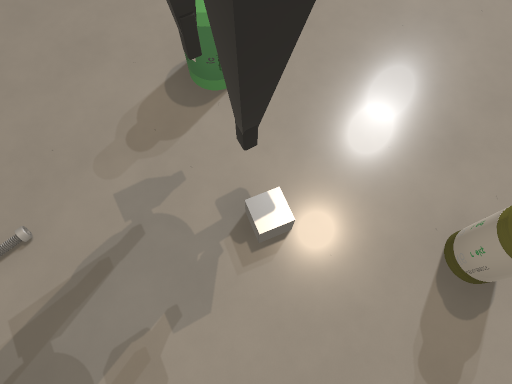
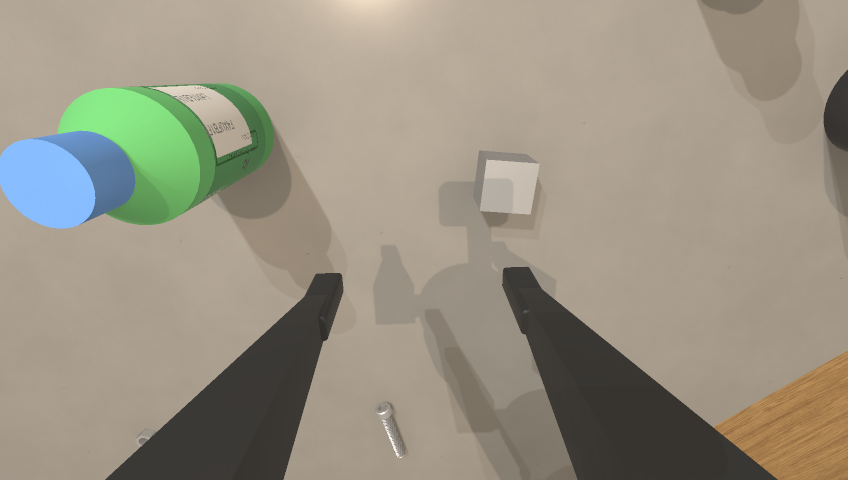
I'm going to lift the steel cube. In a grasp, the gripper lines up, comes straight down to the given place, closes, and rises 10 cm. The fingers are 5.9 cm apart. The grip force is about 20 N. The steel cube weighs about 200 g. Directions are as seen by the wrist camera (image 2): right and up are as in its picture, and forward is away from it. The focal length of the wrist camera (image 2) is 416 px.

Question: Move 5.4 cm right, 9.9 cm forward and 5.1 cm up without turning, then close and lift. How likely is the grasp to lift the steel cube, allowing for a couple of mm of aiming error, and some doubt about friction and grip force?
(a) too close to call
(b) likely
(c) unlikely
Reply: b
